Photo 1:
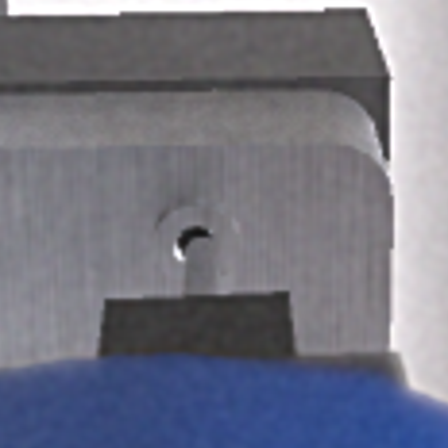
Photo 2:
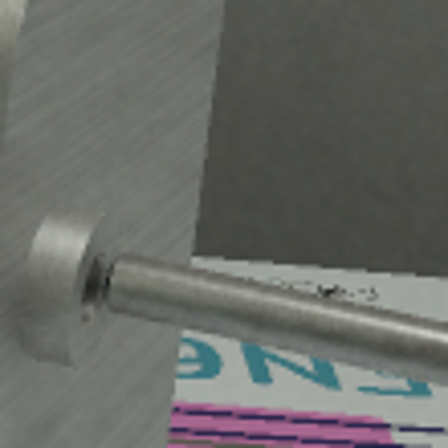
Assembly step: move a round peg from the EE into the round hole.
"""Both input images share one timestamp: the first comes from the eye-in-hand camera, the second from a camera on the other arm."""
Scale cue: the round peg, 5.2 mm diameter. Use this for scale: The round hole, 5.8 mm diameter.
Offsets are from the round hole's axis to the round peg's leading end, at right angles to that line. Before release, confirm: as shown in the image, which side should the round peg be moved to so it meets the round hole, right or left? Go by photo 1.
Left

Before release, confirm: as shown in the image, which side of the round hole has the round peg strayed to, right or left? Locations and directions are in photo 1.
Right

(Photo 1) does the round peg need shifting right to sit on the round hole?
no
